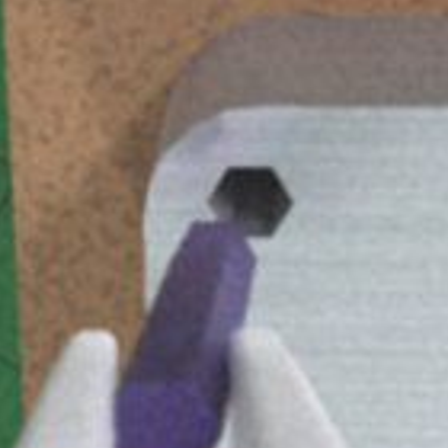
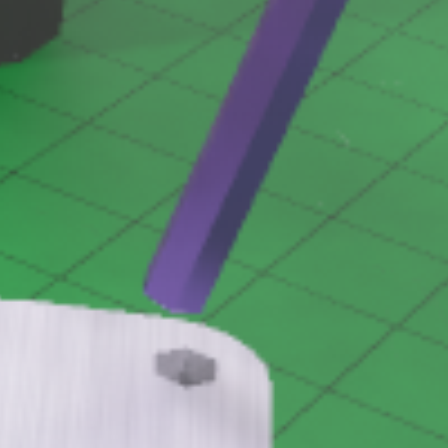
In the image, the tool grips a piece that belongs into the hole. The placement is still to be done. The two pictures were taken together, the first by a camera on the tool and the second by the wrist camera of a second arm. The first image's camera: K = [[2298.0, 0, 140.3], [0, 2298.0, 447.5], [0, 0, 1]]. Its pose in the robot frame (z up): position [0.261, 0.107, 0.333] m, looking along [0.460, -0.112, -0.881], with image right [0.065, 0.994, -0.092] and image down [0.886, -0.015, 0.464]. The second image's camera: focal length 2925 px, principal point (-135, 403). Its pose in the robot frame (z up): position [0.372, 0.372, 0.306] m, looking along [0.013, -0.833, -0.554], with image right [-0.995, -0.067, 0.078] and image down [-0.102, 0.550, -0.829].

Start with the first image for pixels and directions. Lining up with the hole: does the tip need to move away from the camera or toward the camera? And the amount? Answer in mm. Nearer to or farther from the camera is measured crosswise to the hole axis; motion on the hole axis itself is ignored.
Toward, 3.0 mm
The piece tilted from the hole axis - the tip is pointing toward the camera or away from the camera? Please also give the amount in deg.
Away, 13°
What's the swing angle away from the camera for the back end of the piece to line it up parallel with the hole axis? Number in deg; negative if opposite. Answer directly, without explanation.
13
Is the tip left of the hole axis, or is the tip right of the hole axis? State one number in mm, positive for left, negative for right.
2.6
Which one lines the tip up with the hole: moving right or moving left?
Right
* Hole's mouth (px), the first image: (250, 202)
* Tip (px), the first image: (214, 257)
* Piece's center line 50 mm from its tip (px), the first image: (178, 374)
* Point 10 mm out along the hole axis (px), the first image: (244, 243)
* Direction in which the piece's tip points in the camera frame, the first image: [0.08, -0.25, 0.97]
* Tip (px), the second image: (172, 295)
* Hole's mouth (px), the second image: (185, 367)
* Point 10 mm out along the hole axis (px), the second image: (198, 291)
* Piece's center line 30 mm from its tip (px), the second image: (274, 72)
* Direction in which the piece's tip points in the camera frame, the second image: [-0.30, 0.77, 0.56]
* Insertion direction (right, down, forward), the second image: [-0.08, 0.83, 0.55]
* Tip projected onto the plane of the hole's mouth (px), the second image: (163, 350)
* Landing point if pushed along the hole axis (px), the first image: (219, 227)
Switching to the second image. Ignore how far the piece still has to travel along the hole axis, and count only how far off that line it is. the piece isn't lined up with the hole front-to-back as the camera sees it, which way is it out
back, away from the camera
